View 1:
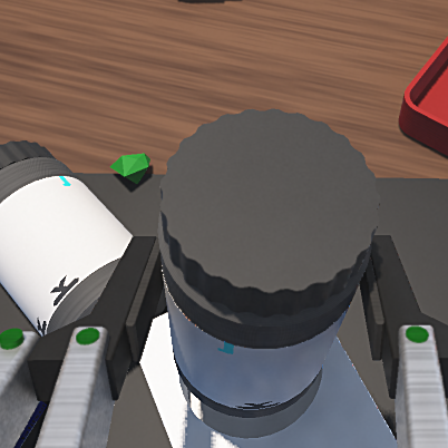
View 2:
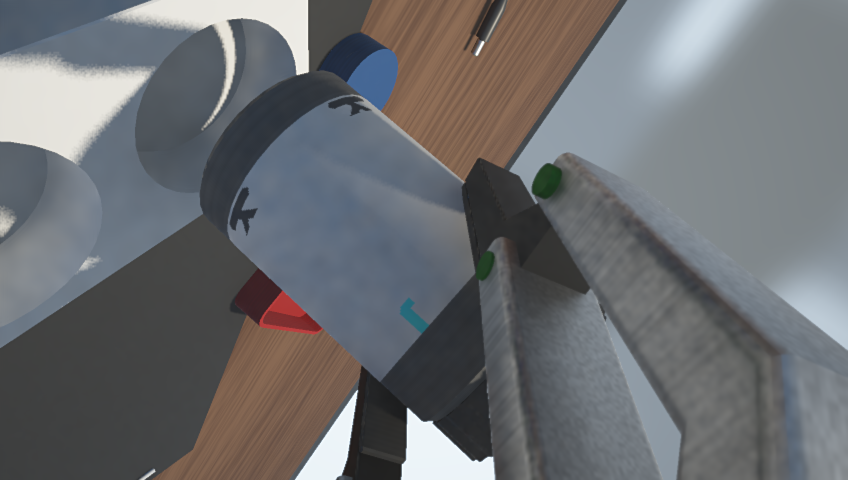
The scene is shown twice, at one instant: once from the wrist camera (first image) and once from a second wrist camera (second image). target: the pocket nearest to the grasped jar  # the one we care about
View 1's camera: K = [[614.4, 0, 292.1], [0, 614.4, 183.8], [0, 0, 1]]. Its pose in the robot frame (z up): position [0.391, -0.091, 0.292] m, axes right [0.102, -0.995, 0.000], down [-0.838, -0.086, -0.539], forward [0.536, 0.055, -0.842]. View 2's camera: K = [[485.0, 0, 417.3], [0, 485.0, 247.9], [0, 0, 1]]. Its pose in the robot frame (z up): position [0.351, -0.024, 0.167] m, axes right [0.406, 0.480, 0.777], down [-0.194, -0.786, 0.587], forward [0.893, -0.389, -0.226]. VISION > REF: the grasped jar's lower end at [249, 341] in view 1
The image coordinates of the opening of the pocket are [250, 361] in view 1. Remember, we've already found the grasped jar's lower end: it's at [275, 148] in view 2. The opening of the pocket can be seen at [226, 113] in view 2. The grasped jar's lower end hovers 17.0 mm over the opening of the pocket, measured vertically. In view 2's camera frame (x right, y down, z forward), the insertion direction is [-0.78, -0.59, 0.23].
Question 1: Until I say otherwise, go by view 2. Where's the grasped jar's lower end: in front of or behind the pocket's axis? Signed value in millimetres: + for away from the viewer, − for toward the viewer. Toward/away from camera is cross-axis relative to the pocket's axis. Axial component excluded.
+1.5
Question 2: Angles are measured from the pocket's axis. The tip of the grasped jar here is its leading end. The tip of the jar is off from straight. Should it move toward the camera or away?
away
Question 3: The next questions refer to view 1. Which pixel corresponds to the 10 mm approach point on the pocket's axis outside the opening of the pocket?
[249, 352]
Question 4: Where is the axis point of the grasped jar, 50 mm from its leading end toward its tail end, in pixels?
[259, 271]
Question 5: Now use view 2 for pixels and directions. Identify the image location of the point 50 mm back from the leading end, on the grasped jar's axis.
[418, 276]
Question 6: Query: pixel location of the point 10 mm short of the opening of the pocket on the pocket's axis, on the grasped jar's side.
[252, 133]
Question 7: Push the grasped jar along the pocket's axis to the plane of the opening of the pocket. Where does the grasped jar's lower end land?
[230, 114]
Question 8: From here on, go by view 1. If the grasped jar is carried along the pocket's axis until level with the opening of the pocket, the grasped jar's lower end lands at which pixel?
[252, 357]
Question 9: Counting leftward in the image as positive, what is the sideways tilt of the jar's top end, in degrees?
-7°
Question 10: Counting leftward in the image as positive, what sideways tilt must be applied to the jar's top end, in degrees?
7°
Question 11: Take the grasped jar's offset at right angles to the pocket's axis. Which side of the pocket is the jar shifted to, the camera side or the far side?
The far side, 1.3 mm.
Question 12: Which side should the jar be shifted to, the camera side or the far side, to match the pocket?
The camera side, 1.3 mm.
